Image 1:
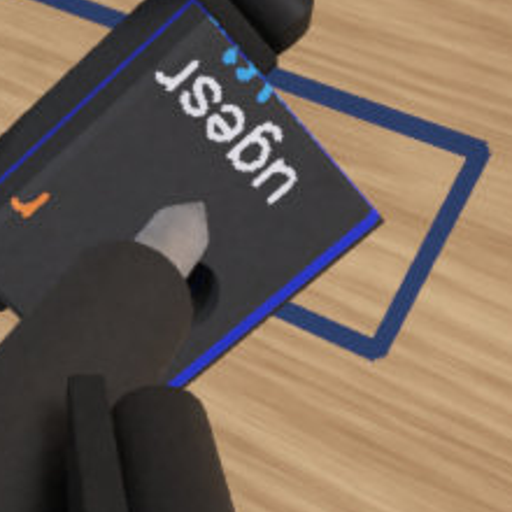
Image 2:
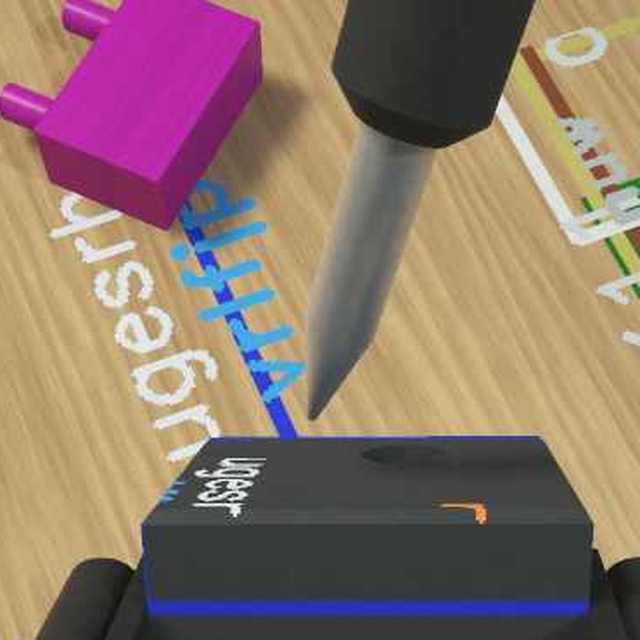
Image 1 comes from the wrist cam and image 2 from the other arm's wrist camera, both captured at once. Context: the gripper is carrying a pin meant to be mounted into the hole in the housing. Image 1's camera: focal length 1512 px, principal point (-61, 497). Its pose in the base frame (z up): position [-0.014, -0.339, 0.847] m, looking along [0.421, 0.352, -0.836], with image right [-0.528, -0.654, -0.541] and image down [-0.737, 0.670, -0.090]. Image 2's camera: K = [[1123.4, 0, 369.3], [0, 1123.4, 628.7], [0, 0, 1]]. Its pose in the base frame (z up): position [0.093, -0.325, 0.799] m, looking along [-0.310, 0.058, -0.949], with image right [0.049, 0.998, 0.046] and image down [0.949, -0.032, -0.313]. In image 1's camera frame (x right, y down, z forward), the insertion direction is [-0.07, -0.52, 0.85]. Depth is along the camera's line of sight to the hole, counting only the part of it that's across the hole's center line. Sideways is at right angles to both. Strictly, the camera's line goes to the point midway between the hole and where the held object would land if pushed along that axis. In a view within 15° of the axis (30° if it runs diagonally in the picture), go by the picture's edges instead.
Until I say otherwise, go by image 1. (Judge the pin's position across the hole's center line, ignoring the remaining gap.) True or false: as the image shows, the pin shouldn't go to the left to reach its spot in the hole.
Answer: False
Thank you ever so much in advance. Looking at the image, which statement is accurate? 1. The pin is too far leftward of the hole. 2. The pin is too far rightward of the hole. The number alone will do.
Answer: 2
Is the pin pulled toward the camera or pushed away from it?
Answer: pulled
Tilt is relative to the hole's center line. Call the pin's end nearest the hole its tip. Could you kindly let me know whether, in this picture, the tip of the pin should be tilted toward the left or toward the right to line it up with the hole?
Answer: The tip should be tilted toward the left.
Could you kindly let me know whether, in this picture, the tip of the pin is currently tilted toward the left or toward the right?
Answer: The tip is tilted toward the right.
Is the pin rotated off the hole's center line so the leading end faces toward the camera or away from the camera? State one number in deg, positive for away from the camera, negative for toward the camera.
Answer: +15
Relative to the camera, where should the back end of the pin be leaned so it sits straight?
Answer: Away from the camera
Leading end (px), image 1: (199, 206)
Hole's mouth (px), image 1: (181, 295)
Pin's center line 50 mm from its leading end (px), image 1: (13, 453)
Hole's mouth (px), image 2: (405, 454)
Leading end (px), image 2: (311, 417)
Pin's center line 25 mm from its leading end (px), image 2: (415, 83)
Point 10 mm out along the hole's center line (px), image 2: (405, 333)
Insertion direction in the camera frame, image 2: [0.01, 0.93, 0.36]
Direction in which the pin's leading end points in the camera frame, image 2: [-0.30, 0.73, 0.62]
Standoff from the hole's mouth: 5 mm
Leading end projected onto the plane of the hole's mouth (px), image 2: (312, 476)
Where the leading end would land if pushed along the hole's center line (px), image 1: (189, 188)
